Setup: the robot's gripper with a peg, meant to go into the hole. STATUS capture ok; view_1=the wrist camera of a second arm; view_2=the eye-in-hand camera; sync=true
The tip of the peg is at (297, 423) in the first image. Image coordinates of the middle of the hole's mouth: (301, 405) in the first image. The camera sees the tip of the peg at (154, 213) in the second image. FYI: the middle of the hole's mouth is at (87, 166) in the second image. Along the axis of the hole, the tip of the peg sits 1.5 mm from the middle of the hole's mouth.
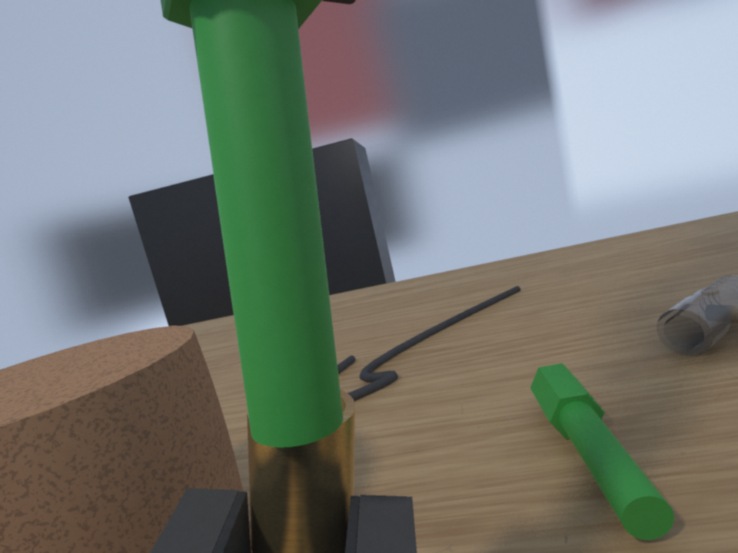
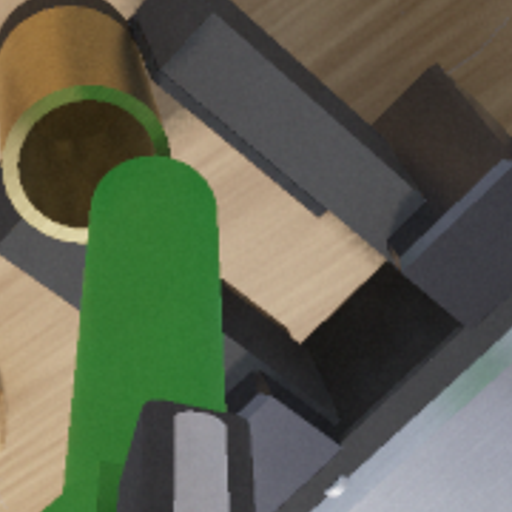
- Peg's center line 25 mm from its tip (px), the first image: (276, 255)
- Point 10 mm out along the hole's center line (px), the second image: (95, 206)
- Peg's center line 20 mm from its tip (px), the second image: (151, 311)
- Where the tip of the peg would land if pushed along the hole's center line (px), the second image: (152, 207)
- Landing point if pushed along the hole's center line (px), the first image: (298, 433)
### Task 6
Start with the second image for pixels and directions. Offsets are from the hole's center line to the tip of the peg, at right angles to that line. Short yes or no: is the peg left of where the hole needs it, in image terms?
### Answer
No
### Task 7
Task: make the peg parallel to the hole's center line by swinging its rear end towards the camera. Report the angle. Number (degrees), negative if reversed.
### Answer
1
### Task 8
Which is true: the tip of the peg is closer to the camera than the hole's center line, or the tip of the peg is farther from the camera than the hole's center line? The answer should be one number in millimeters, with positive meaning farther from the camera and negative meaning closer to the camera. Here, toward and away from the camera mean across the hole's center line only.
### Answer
6.4
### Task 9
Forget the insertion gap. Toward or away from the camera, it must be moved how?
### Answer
Toward the camera
